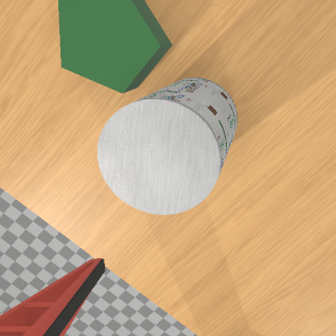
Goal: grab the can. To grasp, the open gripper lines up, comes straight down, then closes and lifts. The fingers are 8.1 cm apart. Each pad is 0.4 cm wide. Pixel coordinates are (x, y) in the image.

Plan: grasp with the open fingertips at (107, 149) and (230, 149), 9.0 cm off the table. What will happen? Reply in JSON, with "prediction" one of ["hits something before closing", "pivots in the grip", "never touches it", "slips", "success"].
{"prediction": "success"}
